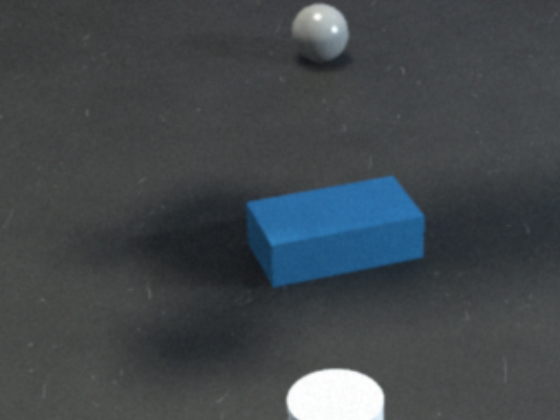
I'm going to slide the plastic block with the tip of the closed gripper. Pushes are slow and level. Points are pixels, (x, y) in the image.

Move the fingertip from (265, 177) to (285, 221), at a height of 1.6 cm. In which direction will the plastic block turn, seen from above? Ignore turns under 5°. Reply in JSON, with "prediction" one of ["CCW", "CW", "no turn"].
{"prediction": "CCW"}
